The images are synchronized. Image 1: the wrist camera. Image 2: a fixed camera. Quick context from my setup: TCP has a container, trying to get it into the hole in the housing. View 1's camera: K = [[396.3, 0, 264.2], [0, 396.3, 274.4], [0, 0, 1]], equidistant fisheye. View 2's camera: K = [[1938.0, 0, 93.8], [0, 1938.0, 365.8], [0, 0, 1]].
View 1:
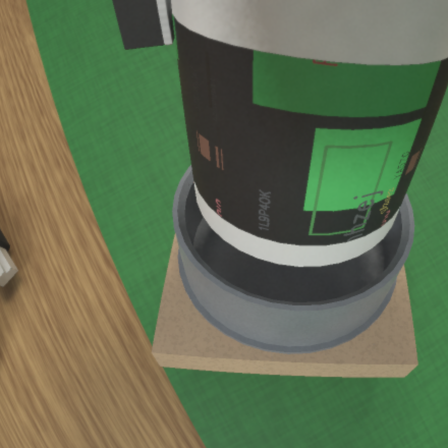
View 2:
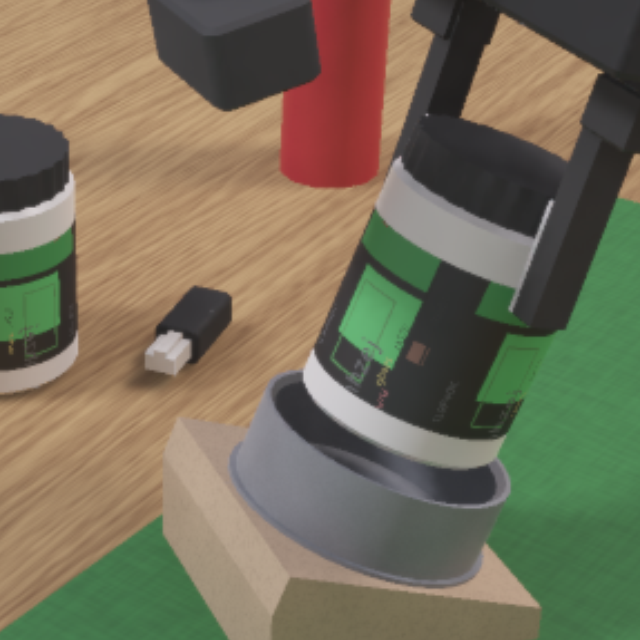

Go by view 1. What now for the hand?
It's lined up and straight, so guide it straight in.
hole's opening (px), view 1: (296, 200)
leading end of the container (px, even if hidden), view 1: (297, 185)
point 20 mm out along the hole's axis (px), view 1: (302, 151)
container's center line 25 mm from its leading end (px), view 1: (306, 117)
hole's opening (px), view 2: (388, 435)
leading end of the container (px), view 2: (397, 416)
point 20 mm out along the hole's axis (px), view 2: (415, 376)
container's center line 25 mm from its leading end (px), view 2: (431, 342)
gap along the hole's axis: 6 mm
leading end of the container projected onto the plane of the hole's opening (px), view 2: (388, 435)
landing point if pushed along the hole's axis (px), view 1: (295, 200)
